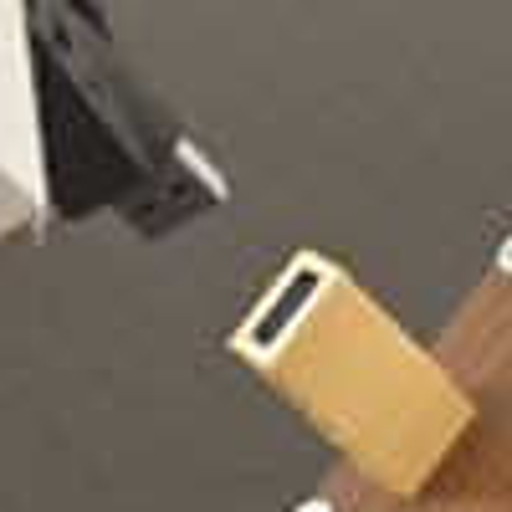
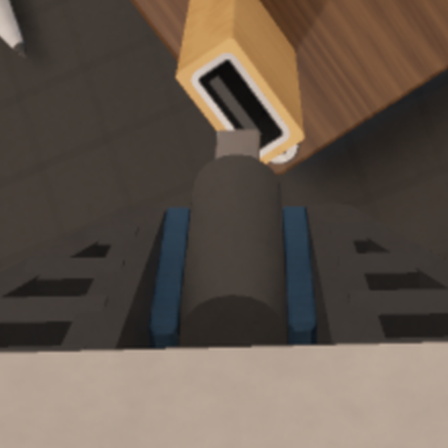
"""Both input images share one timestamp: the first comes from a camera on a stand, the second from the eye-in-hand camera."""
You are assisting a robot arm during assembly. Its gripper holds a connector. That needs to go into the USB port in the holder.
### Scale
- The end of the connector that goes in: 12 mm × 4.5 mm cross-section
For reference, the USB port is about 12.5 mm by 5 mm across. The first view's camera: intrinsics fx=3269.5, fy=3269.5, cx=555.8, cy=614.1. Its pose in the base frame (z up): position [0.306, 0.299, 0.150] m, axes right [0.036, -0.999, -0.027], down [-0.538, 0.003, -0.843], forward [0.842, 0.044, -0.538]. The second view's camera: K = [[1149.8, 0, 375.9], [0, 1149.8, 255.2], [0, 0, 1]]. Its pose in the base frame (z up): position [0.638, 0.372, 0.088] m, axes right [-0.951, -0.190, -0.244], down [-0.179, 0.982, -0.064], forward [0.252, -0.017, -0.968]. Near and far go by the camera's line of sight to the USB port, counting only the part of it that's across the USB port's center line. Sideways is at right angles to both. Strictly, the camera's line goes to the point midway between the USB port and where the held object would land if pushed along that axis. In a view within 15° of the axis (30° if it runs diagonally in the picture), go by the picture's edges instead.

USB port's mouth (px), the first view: (285, 307)
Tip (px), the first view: (186, 210)
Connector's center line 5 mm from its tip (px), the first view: (163, 189)
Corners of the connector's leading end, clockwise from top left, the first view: (145, 219), (222, 176), (226, 201), (149, 244)
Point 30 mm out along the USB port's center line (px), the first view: (156, 182)
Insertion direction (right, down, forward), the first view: [0.48, 0.46, 0.74]
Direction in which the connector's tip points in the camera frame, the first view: [0.48, 0.46, 0.74]
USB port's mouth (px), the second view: (241, 106)
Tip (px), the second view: (239, 180)
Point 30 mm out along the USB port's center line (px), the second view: (239, 205)
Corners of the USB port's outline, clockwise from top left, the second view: (195, 79), (228, 57), (285, 134), (253, 154)
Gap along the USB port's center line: 23 mm
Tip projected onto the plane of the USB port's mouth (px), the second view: (241, 106)
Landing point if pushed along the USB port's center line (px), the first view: (285, 307)
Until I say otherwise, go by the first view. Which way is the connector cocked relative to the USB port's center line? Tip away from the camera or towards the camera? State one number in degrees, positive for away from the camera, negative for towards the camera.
0.0
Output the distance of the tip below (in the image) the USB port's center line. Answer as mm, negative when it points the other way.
0
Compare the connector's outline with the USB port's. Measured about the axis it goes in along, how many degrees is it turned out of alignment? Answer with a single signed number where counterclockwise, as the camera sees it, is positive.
-34.4 degrees
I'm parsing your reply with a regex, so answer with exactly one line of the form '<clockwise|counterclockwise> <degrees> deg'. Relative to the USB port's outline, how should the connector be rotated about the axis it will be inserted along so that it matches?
counterclockwise 34.4 deg
